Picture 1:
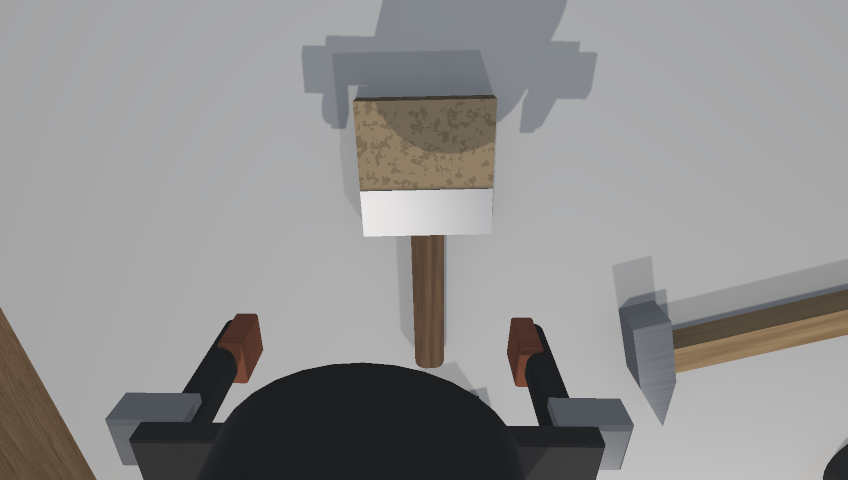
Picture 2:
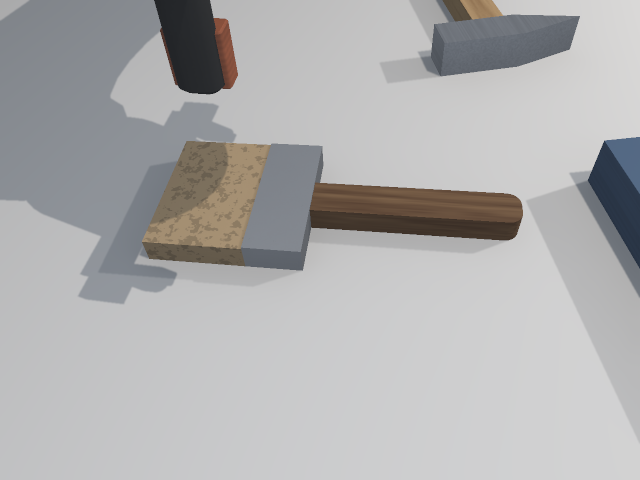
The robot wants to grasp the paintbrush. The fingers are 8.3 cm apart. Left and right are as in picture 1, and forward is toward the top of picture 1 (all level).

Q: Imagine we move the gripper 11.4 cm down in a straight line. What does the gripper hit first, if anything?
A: The paintbrush
